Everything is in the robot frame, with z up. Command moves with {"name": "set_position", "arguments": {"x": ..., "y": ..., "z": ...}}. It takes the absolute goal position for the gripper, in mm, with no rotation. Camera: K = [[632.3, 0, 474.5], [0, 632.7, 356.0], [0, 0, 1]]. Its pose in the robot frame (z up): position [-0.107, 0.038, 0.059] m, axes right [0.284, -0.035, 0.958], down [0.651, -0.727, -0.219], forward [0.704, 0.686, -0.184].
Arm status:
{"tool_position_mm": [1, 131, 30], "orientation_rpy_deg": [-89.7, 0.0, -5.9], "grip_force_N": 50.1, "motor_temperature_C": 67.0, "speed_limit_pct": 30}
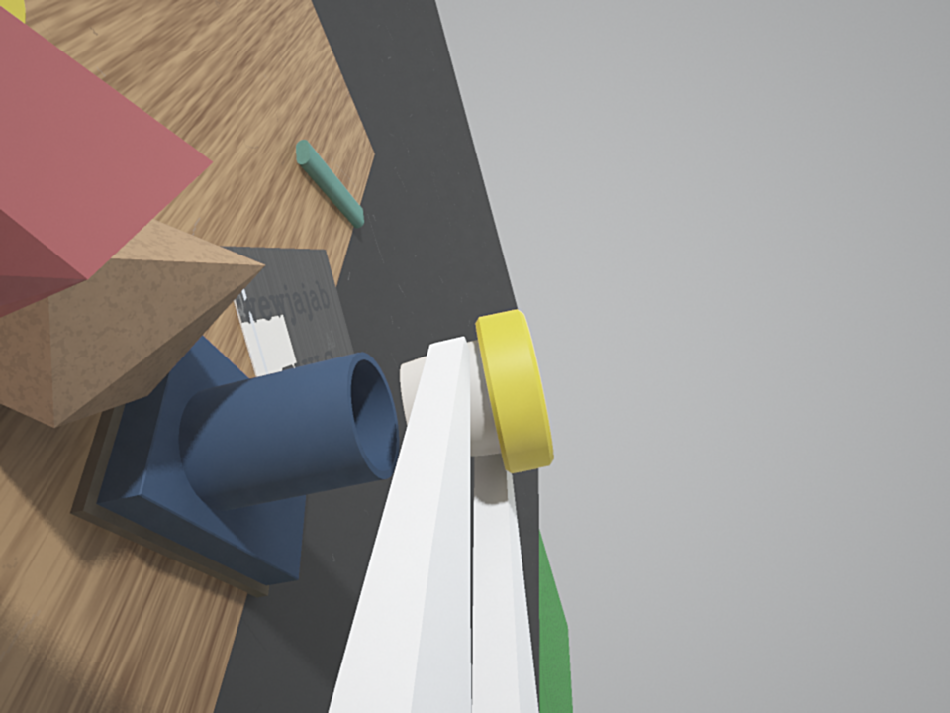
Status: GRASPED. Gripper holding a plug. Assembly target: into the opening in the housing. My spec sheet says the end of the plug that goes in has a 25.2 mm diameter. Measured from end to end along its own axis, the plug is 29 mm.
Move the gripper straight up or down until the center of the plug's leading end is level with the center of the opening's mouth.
{"name": "set_position", "arguments": {"x": 1, "y": 131, "z": 21}}

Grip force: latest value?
50.1 N

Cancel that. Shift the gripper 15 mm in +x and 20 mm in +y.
{"name": "set_position", "arguments": {"x": 16, "y": 151, "z": 30}}
